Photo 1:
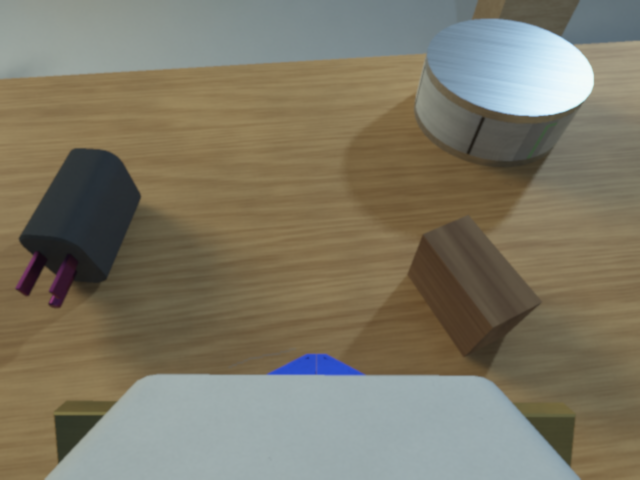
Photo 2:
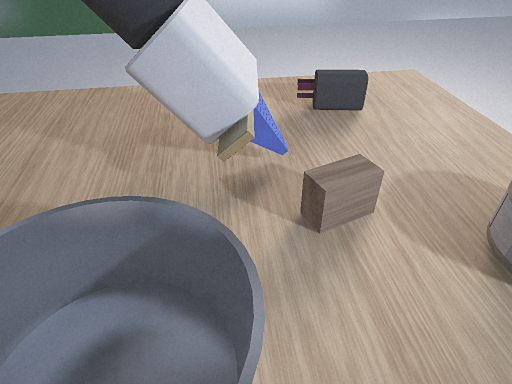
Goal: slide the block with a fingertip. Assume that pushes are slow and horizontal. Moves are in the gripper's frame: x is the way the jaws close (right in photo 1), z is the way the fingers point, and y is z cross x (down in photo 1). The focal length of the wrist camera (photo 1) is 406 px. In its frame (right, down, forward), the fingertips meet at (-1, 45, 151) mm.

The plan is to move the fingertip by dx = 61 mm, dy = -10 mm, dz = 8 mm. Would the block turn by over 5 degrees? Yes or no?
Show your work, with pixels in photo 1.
The push goes from (316, 361) to (474, 329).
In photo 1, it goes mostly right.
The center of mass is at (465, 286). Projected to the push's height, it's at (462, 291).
The push's line passes below the center of mass.
Pushing right, below the center of mass, turns it counterclockwise.
Answer: Yes

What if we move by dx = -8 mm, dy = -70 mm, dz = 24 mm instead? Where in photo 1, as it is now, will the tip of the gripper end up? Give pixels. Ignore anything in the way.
(298, 172)

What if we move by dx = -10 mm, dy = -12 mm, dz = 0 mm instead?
(289, 331)

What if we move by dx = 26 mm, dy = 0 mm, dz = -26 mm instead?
(400, 397)

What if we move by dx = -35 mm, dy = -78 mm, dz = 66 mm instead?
(248, 158)

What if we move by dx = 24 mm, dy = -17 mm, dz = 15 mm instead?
(375, 305)
